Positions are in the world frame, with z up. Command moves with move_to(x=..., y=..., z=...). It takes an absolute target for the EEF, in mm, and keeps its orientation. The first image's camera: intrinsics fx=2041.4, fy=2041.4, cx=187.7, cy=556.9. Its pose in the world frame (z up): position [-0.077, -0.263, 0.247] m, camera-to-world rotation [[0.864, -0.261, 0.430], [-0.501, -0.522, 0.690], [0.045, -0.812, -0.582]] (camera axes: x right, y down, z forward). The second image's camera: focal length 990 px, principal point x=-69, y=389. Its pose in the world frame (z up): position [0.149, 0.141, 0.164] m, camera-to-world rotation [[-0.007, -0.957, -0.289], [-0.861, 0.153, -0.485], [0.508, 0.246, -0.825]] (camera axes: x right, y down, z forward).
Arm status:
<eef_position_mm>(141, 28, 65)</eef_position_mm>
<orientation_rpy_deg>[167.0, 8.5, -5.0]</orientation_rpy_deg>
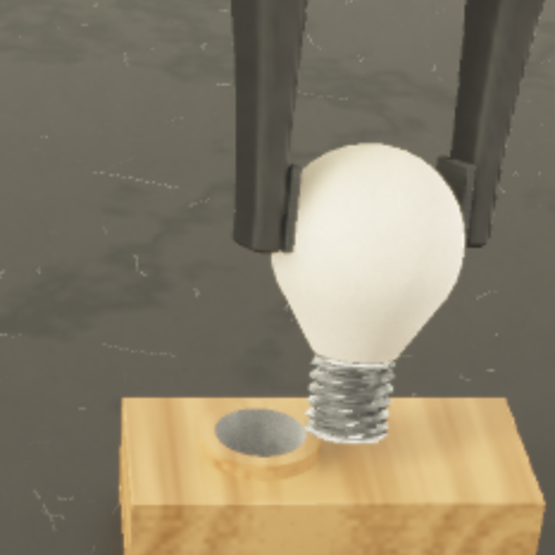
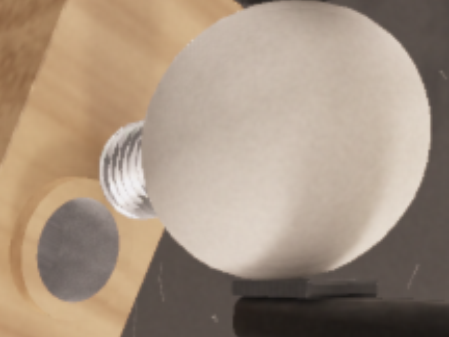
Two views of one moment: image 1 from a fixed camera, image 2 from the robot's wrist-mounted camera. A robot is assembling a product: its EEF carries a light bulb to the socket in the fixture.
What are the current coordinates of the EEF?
(141, 28, 65)

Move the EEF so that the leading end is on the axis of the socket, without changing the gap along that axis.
move_to(x=128, y=39, z=65)
